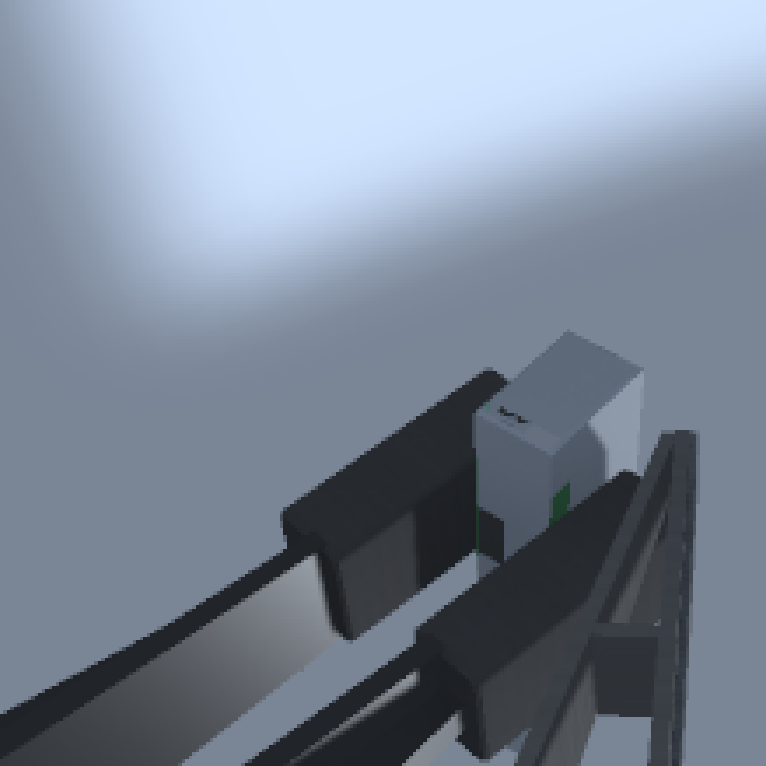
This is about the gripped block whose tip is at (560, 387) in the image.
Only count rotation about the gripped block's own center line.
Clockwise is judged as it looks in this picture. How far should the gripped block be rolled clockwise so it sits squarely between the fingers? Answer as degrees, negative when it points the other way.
9.0
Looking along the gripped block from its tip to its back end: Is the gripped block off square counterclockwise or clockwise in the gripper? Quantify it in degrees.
9.0° counterclockwise
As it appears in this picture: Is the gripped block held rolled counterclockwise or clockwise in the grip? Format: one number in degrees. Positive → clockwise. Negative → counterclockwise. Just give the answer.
-9.0
